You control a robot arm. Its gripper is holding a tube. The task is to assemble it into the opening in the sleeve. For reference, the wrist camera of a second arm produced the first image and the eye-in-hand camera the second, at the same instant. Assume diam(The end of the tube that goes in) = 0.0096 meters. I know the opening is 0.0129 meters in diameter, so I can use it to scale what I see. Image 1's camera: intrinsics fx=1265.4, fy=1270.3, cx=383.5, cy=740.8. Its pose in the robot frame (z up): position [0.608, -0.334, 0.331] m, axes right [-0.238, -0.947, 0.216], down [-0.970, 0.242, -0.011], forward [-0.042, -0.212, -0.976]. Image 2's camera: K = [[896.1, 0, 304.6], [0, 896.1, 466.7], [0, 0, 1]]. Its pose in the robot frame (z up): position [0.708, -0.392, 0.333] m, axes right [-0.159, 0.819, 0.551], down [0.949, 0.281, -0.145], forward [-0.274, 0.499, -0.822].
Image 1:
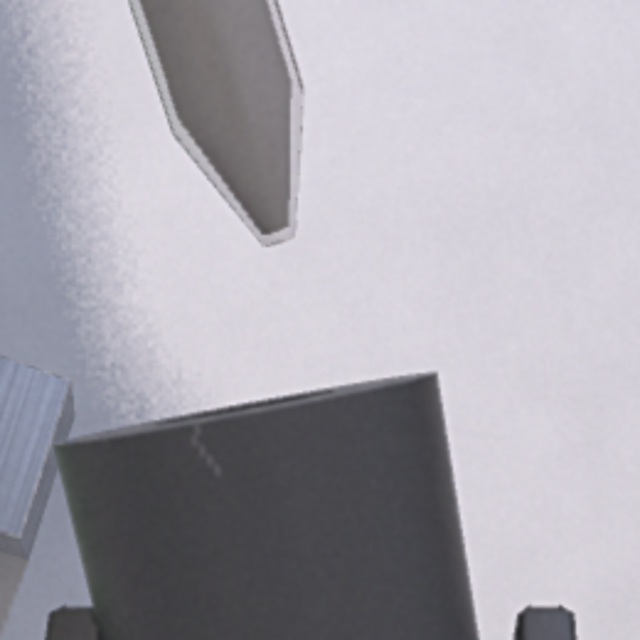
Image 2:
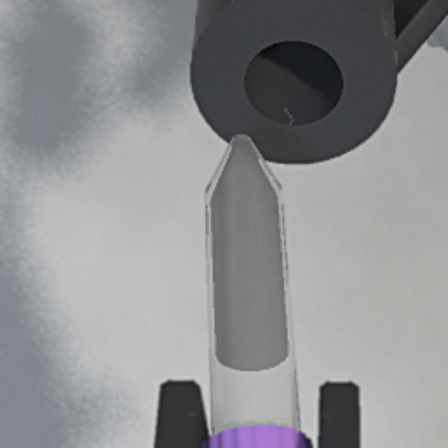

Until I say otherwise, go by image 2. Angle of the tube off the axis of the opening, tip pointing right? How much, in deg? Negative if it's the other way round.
-4.9
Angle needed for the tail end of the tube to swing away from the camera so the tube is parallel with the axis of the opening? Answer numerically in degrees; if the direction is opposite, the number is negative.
-5.6
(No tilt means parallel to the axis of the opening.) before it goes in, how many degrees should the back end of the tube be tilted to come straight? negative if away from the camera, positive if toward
+5.6°
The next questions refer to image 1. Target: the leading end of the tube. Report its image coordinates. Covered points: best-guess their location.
(279, 242)
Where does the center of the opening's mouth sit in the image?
(246, 407)
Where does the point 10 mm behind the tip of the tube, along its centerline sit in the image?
(232, 91)
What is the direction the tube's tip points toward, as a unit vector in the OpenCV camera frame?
[0.30, 0.91, 0.28]
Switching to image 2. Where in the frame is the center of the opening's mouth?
(293, 85)
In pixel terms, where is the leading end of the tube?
(241, 140)
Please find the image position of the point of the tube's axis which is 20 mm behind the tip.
(248, 275)
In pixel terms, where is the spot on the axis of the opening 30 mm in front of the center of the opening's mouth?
(289, 262)
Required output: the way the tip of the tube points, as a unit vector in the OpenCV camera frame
[-0.07, -0.92, 0.38]
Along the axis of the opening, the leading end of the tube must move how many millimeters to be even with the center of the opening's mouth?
10.4 mm
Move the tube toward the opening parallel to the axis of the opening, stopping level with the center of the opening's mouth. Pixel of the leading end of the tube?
(244, 84)
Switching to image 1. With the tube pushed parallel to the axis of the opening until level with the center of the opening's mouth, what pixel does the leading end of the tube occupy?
(307, 394)
